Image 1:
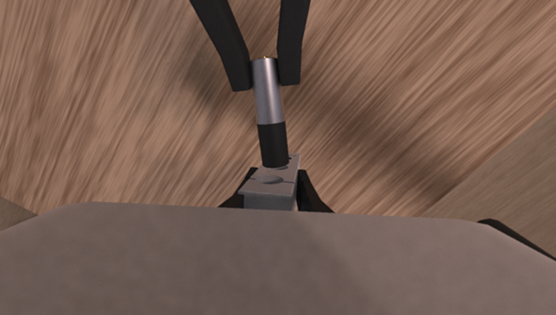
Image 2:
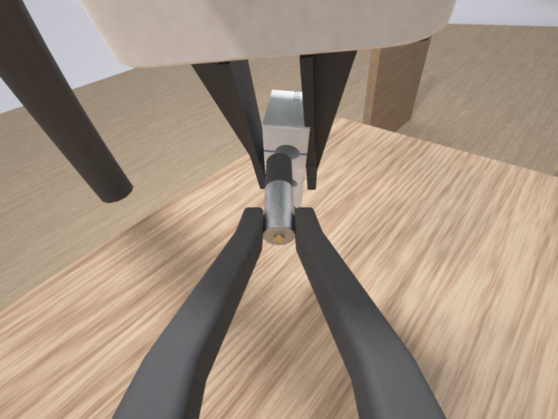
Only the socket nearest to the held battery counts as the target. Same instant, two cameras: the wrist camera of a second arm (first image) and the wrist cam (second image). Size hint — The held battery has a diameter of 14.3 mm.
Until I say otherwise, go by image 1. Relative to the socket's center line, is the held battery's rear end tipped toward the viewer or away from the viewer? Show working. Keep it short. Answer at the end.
If it were straight, the held battery would be seen about 75° from end-on
It's seen about 71° from end-on
Its rear end leans 75 - 71 = 4° toward the viewer, so its tip points away from the viewer
Answer: toward
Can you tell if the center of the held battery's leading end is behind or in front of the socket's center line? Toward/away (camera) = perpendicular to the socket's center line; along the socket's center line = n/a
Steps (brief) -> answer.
Image 1: tip at (275, 163), socket at (269, 179)
Image 2: tip at (279, 163), socket at (287, 155)
Let g be the gap along the axis, d the offset away from image 1's camera, and s the offset to the right in image 1
s ≈ 3.1 mm
In image 1 it looks 8.2 mm out along the axis: 0.94 g + 0.33 d = 8.2
In image 2 it looks 4.9 mm out along the axis: 0.68 g + 0.71 d + 0.19 s = 4.9
Solving: g = 9.9 mm, d = -3.4 mm
Answer: in front
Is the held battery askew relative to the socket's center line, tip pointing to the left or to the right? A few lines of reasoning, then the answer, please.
Tip at (275, 163)
50 mm back along its center line: (263, 60)
If it were straight, that would be at (280, 61)
The difference has a component of 16.3 px to the left
At about 2.16 px/mm, that's 16.3 / 2.16 = 7.5 mm
Its rear end leans asin(7.5 / 50) = 9° that way, so its tip points to the right
Answer: right
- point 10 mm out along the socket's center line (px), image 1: (270, 161)
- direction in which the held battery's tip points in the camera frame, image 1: [0.11, 0.95, 0.30]
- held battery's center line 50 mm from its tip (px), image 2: (279, 236)
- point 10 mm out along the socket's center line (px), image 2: (285, 167)
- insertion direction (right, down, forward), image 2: [0.14, -0.81, 0.58]
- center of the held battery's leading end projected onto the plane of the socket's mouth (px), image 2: (281, 151)
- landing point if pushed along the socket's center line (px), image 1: (275, 181)
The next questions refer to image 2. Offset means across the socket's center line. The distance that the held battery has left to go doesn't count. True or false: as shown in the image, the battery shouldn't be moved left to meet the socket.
True
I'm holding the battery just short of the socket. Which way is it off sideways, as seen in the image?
Left.
